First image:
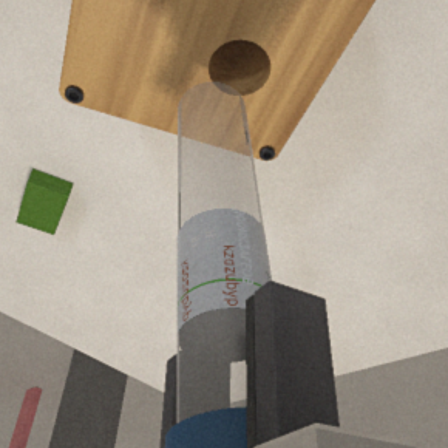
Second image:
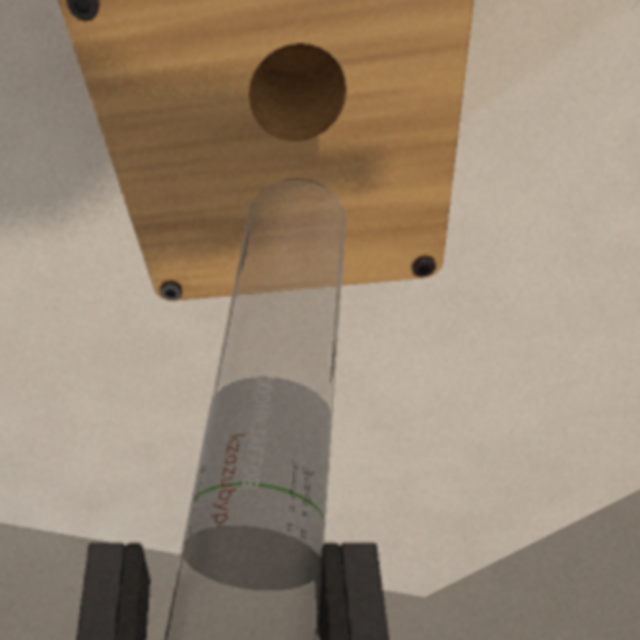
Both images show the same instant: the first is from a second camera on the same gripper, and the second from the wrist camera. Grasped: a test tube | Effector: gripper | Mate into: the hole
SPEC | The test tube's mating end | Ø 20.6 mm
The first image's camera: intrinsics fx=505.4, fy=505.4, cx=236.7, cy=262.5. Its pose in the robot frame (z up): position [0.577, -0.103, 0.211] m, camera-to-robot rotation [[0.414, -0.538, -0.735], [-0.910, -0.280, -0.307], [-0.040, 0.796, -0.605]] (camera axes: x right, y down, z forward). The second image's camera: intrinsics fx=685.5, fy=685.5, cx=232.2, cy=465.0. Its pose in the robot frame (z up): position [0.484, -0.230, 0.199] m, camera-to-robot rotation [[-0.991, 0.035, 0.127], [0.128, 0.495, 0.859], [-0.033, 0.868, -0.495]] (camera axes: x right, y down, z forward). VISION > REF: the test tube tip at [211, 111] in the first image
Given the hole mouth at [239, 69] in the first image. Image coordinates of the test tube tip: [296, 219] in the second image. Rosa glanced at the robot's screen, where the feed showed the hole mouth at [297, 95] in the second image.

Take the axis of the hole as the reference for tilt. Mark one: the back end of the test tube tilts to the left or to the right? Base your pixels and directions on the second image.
left

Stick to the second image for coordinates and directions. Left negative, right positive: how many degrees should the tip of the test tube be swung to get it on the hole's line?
-5°

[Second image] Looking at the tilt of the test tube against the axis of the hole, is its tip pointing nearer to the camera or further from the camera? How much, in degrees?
1 deg further

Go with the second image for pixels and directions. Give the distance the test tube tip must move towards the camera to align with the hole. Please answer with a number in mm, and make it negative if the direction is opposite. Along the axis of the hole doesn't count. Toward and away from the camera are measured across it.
10.6

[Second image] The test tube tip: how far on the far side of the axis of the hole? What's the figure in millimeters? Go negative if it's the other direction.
10.6

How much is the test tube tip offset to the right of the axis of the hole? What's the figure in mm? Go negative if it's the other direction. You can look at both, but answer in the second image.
-0.5
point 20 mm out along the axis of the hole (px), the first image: [241, 105]
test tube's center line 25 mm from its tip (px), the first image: [215, 164]
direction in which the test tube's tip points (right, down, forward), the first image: [-0.07, -0.76, 0.64]
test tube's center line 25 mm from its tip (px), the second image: [285, 302]
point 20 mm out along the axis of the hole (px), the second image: [298, 147]
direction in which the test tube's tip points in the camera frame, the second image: [0.14, -0.82, 0.55]
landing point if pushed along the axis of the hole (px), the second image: [295, 140]
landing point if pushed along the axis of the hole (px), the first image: [212, 55]

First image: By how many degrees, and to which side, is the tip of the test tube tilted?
3° to the left

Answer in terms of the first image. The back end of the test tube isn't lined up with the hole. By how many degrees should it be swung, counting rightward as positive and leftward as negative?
-3°
